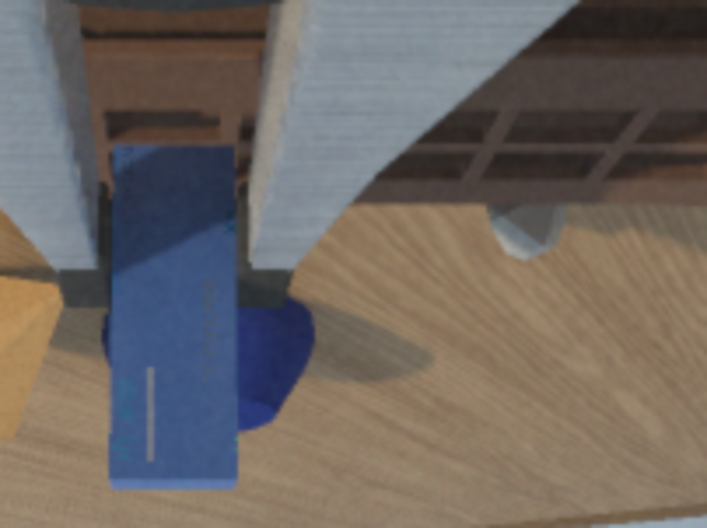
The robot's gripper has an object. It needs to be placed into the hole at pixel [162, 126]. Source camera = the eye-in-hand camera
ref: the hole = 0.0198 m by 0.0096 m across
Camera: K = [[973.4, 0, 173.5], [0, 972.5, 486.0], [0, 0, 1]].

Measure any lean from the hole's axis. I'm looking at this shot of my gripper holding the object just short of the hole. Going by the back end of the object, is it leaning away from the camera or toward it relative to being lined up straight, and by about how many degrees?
Away from the camera, 2°
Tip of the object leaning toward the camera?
Yes
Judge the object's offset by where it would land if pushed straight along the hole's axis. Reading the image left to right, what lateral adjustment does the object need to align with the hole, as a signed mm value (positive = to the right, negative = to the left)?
-1.9 mm
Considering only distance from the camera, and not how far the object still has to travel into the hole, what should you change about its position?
Move it farther from the camera
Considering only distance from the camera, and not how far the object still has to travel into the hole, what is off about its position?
It is too close to the camera
